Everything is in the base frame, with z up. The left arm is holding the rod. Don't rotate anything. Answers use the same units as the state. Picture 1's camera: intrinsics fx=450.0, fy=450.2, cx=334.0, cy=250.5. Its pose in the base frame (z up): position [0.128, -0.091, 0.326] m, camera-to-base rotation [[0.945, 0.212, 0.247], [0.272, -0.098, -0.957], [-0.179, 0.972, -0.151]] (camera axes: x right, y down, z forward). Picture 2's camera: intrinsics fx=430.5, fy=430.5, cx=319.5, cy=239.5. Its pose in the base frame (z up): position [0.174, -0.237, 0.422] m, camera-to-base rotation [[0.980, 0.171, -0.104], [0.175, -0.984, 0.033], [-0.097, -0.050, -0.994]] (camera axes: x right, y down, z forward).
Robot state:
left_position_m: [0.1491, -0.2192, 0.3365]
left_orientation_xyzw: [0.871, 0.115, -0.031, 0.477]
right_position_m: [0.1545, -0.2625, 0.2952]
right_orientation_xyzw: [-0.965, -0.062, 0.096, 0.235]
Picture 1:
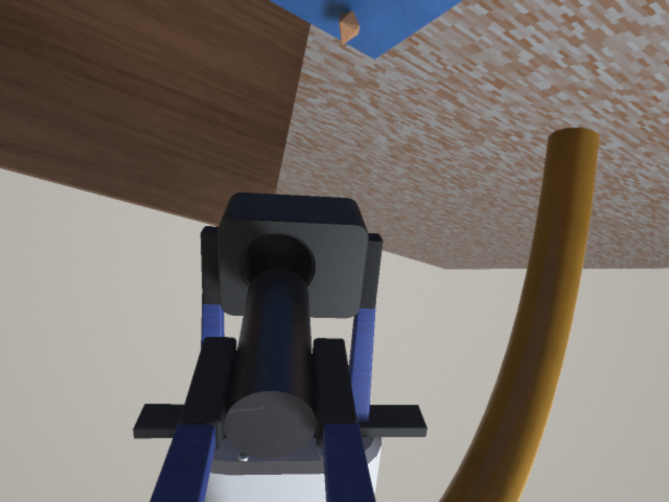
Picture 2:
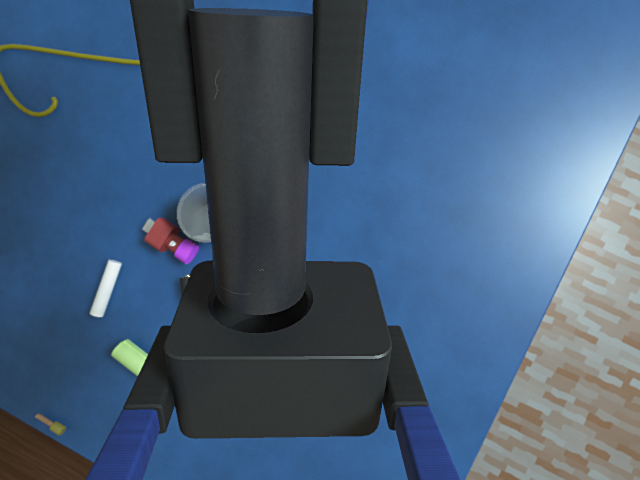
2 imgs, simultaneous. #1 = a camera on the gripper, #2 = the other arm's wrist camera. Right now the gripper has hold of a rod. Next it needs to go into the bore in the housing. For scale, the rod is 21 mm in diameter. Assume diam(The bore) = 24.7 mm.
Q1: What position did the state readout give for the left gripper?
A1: [0.1491, -0.2192, 0.3365]
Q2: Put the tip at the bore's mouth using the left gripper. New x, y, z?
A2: [0.1474, -0.2230, 0.3267]
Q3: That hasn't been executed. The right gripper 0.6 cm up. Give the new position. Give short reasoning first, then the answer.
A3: Now at [0.1545, -0.2625, 0.2952]
Move by [0.0000, 0.0000, 0.0060]
x: 0.1545 + 0.0000 = 0.1545
y: -0.2625 + 0.0000 = -0.2625
z: 0.2952 + 0.0060 = 0.3012
Final answer: [0.1545, -0.2625, 0.3012]
